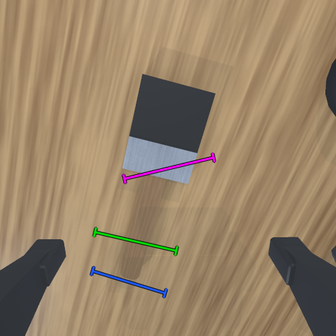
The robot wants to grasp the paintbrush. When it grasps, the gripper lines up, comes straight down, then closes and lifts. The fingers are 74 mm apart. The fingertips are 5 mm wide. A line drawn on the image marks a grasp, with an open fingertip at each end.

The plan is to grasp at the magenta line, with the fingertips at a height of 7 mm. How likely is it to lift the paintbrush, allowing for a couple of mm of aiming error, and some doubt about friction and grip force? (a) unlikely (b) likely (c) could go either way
b
